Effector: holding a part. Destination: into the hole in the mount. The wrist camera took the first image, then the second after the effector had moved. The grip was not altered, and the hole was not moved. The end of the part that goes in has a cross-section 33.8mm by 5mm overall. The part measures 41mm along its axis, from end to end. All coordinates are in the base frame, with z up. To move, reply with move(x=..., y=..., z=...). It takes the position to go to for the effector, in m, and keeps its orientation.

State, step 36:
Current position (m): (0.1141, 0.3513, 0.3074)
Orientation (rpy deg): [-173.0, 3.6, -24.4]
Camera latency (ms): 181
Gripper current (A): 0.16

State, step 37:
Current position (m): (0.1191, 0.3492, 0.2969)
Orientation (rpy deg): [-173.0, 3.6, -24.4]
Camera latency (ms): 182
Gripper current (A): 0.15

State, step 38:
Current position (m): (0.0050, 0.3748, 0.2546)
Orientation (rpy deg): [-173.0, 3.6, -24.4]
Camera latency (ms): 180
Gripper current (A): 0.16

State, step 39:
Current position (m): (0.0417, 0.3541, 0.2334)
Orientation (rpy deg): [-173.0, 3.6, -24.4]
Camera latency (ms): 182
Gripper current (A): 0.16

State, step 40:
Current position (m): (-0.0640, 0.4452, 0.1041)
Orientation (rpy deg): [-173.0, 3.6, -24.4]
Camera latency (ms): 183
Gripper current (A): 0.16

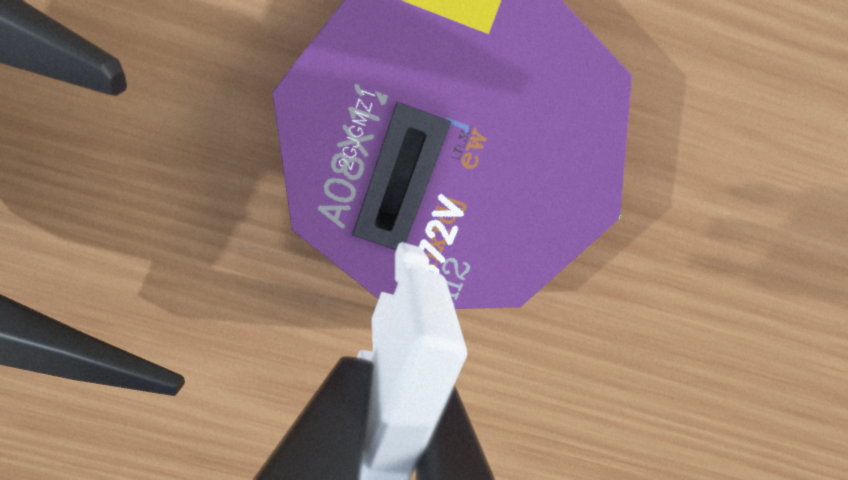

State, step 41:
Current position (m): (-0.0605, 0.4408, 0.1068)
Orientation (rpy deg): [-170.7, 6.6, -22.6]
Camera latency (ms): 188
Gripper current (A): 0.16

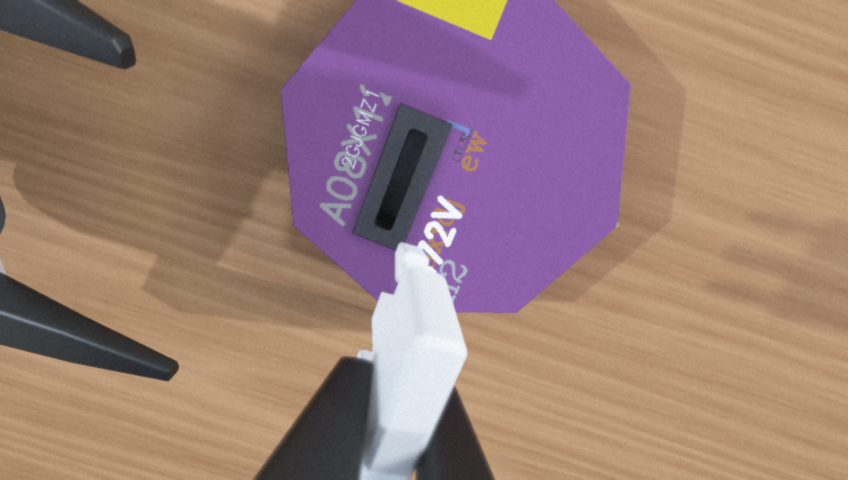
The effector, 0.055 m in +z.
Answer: move(x=-0.0605, y=0.4408, z=0.1618)
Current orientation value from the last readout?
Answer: [-170.7, 6.6, -22.6]
